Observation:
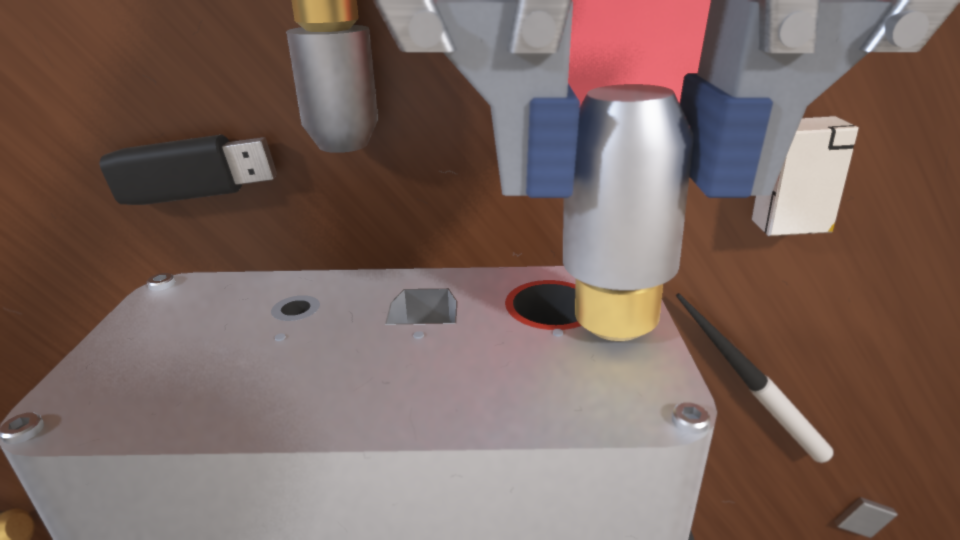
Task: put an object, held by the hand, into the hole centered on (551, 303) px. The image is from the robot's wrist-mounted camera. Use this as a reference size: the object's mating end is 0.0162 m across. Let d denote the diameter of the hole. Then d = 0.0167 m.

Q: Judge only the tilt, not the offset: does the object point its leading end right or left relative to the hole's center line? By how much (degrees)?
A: 2° right
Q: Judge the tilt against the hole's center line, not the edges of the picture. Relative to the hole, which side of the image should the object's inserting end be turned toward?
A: Left
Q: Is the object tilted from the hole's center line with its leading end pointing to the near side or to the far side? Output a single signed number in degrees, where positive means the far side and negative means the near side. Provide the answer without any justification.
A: 0
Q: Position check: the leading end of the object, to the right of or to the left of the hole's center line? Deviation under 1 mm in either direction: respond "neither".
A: right
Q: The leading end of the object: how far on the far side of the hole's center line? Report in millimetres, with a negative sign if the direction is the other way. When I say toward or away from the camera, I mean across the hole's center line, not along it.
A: -7.8
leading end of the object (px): x=616, y=324
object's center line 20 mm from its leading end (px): x=621, y=232
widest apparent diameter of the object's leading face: 58 px
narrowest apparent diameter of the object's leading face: 31 px
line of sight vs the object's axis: 57°
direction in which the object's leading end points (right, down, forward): [0.06, 0.88, 0.47]
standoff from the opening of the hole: 1.3 mm
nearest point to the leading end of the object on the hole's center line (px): x=552, y=298
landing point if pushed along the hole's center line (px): x=615, y=329
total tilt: 2°
